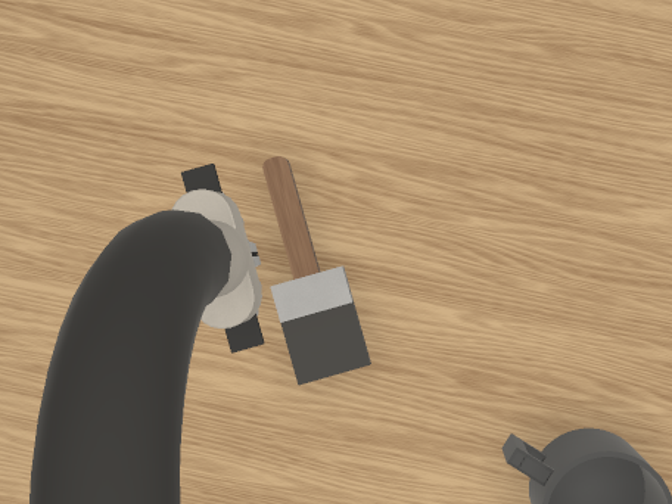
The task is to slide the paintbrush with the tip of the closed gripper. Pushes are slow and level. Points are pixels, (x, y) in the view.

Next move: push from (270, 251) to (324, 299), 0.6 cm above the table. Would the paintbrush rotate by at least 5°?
No
